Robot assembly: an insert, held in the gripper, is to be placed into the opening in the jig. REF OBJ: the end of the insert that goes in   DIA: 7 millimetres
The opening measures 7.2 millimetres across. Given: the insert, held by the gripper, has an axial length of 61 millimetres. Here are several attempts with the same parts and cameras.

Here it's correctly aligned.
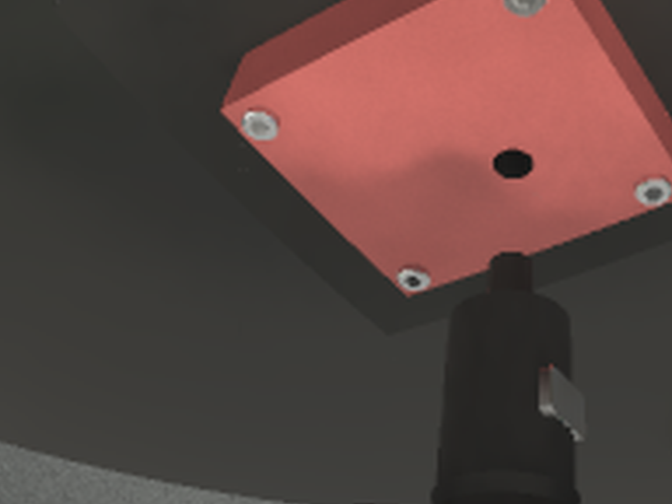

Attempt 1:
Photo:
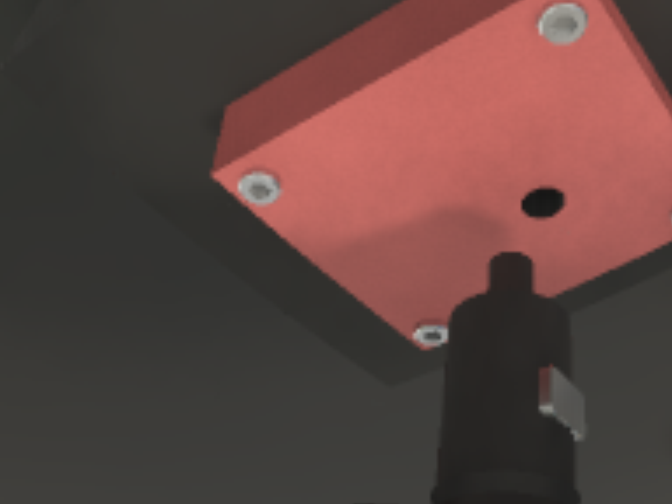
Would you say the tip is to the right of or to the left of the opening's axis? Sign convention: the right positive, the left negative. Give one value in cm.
-0.67
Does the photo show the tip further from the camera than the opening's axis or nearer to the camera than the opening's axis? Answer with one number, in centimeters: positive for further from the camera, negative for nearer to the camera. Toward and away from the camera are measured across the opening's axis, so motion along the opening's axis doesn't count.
0.31
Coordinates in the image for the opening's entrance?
[543, 203]

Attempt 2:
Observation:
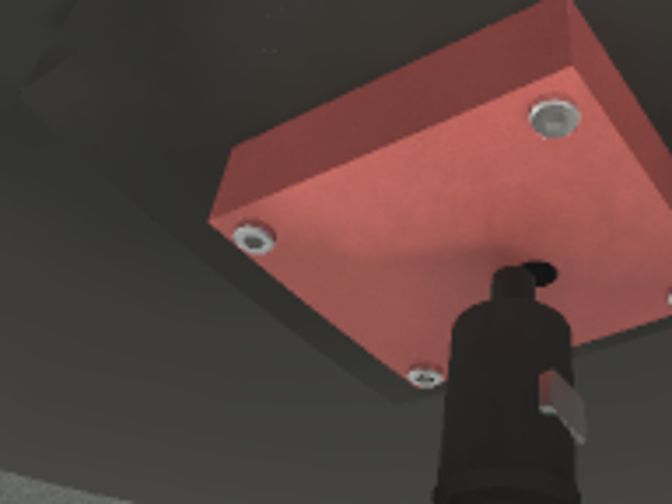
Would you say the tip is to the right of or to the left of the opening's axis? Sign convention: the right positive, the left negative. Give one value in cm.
-0.36
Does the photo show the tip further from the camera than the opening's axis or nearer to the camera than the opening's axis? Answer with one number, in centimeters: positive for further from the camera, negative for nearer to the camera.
0.01
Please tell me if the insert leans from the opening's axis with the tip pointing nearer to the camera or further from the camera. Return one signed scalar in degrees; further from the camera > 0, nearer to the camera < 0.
7
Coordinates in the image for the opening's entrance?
[535, 274]

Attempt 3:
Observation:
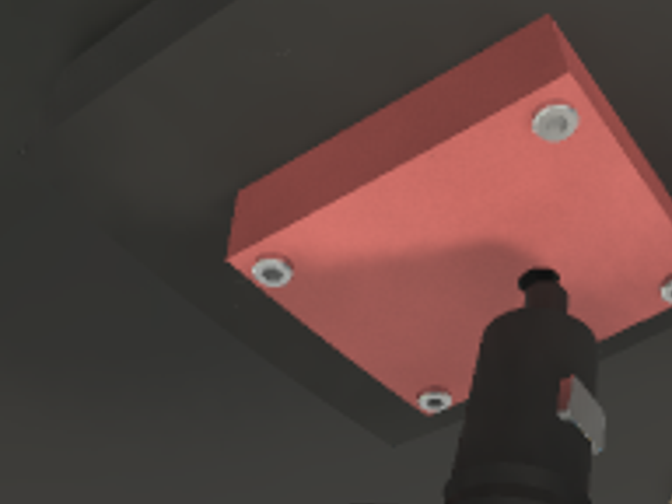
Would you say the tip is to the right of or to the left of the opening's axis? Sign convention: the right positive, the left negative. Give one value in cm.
0.09
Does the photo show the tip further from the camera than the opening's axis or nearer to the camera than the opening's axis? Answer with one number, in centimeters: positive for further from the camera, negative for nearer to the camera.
-0.44
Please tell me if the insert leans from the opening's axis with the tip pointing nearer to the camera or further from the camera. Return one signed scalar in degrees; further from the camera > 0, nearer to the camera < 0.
8
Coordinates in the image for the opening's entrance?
[538, 281]

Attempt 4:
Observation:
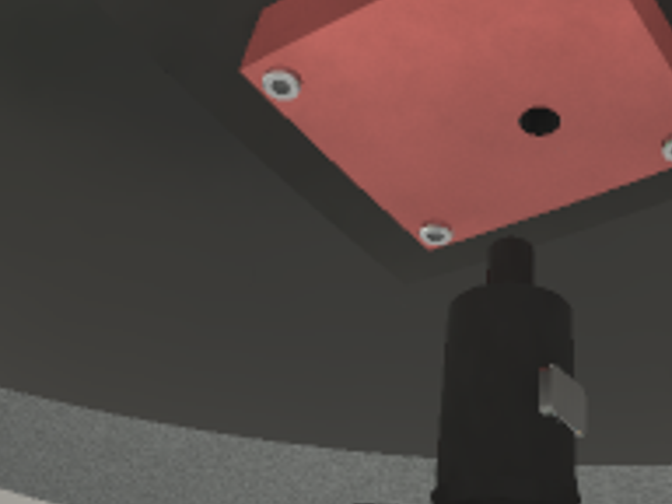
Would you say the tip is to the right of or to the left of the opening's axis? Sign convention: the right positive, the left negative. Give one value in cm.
-0.44
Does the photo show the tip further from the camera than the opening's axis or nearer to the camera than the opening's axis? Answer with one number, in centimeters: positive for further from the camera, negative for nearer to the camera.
0.08
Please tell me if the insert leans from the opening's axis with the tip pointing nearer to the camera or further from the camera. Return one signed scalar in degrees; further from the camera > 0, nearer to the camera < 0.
0
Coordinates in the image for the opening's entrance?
[539, 121]

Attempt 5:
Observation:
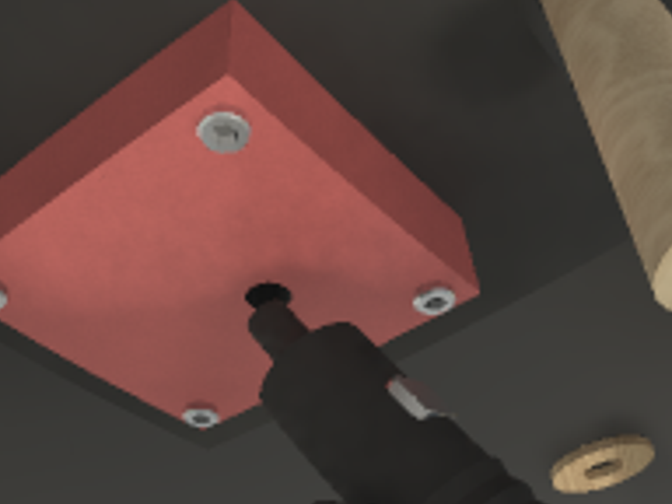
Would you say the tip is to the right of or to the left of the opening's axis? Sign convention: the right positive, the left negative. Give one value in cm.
-0.05
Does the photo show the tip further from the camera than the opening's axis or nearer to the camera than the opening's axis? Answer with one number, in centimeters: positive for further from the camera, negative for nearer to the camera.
-0.16
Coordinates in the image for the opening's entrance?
[268, 297]

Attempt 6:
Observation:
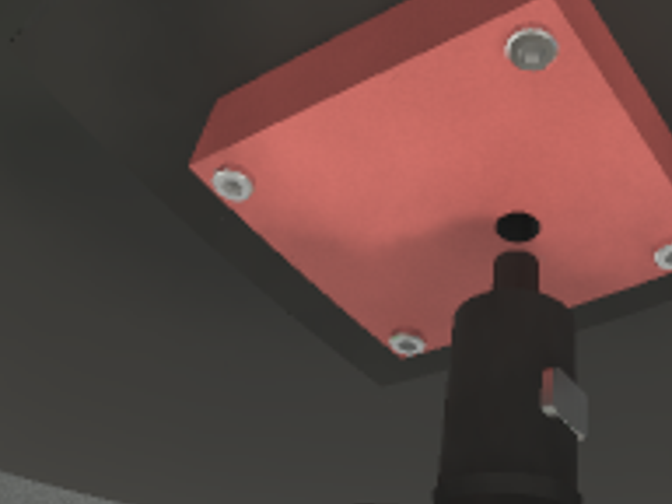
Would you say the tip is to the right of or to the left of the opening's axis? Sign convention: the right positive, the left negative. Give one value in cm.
-0.01
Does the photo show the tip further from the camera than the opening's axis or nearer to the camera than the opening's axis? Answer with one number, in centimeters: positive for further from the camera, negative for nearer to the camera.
0.33
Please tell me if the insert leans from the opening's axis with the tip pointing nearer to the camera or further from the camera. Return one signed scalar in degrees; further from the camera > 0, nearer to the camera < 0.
-1
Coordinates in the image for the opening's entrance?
[517, 227]

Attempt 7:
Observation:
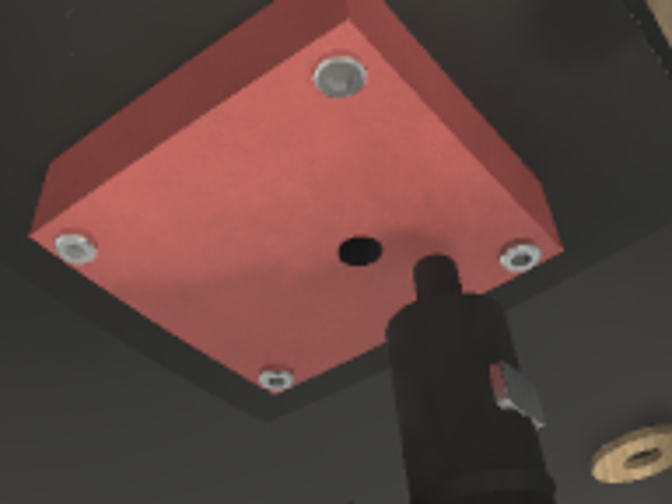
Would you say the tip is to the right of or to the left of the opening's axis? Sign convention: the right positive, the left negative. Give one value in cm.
1.10
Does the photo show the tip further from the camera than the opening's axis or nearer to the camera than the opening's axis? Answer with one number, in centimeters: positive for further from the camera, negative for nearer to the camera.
0.18
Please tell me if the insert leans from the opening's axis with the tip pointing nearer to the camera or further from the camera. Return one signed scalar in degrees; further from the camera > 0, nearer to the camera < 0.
0
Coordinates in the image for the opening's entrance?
[360, 251]
